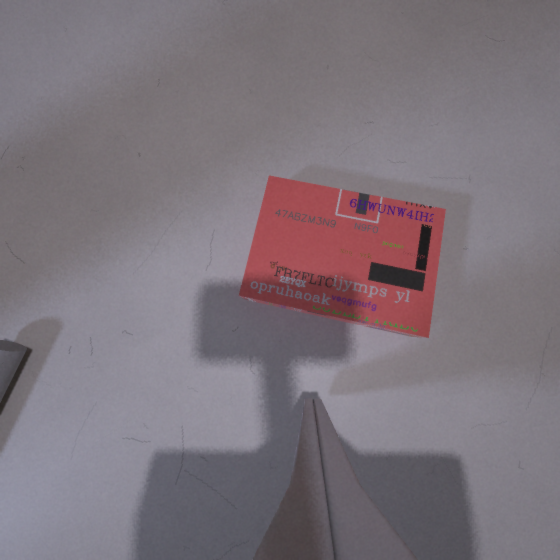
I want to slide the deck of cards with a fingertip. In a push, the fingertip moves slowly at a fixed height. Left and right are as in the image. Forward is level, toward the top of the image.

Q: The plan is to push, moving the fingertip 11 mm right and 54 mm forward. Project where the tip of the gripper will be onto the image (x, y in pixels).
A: (334, 282)

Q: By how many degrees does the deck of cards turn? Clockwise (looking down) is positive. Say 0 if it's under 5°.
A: 0

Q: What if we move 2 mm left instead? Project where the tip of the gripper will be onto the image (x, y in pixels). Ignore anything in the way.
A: (308, 405)

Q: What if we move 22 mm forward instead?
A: (311, 353)

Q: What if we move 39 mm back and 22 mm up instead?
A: (320, 548)

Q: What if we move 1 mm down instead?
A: (312, 404)

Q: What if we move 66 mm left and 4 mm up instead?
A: (158, 407)

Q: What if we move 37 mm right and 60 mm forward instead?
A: (388, 269)
